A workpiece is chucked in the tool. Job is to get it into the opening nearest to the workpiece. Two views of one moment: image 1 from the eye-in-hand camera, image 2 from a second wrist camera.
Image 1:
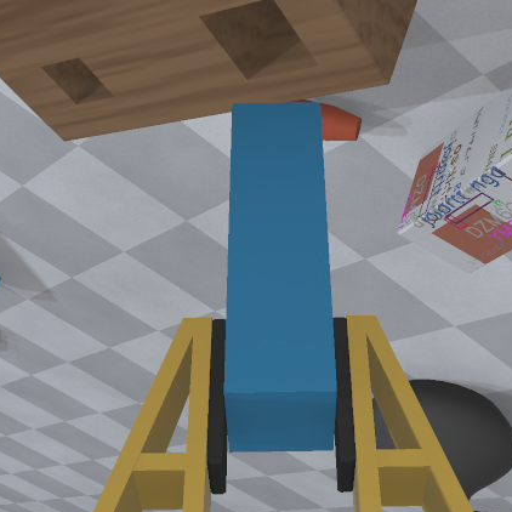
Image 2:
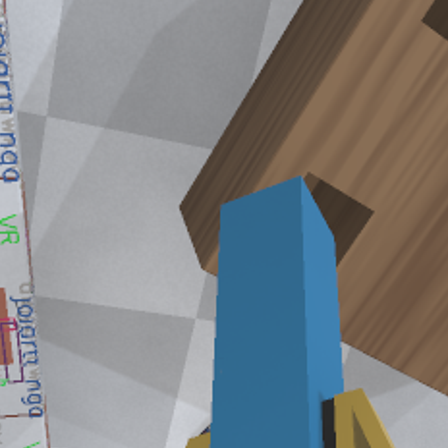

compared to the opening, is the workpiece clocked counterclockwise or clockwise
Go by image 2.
clockwise

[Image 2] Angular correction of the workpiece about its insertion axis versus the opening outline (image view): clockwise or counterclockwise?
counterclockwise

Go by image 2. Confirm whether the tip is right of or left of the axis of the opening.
left

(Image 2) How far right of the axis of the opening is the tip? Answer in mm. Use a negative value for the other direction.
-10.7

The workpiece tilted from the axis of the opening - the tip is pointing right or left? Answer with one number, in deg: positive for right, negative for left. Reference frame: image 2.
11

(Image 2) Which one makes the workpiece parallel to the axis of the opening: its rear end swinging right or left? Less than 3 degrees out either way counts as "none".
right

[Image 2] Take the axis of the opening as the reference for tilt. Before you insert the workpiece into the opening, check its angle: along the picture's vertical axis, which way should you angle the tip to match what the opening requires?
Down

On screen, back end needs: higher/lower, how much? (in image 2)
Higher, 18°

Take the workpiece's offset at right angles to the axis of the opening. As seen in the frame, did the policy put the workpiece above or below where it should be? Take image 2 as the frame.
Above
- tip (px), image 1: (276,136)
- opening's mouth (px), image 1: (258,41)
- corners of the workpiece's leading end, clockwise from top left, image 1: (232,103), (320,102), (318,168), (235,169)
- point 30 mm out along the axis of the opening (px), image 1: (203,172)
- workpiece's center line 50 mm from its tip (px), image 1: (279,354)
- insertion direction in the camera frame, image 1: [0.30, -0.85, 0.43]
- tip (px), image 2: (278,221)
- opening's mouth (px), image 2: (318,227)
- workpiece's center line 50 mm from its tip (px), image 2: (280,437)
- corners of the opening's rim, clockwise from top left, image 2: (308,171), (374,211), (328,279), (262,242)
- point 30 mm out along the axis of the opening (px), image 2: (361,290)
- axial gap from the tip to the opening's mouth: 11.8 mm
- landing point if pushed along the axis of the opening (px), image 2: (265,199)
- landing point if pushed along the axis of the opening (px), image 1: (295,88)
